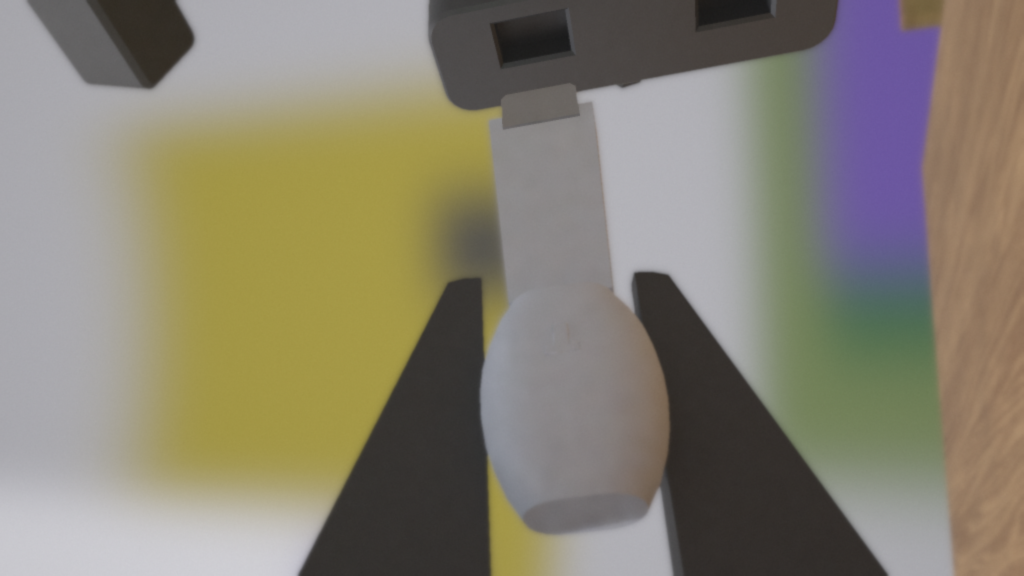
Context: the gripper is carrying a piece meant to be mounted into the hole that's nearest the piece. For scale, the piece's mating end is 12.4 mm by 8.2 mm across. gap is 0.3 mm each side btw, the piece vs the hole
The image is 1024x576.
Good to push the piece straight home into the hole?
Yes. It's lined up and straight, so push it straight in.

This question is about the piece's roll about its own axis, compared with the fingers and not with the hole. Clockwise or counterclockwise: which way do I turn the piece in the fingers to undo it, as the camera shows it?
clockwise

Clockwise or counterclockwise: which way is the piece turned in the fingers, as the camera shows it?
counterclockwise

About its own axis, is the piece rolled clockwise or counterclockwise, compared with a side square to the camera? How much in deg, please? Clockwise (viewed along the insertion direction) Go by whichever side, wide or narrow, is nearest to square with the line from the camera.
counterclockwise, 4°

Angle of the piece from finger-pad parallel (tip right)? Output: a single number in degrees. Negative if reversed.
0

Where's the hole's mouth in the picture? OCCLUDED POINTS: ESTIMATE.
(533, 39)

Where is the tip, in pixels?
(541, 105)

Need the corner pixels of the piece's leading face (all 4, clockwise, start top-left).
(506, 94), (569, 83), (575, 116), (513, 127)

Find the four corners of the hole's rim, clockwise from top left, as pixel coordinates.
(494, 25), (565, 11), (571, 52), (503, 65)

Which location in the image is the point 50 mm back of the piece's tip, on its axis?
(567, 351)

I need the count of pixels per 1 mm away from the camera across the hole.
4.7

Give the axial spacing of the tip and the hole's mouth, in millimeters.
18.9 mm

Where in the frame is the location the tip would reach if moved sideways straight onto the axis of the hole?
(540, 105)

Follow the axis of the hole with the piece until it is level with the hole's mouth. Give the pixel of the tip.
(534, 39)

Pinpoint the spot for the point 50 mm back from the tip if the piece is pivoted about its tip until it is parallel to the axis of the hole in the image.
(567, 351)
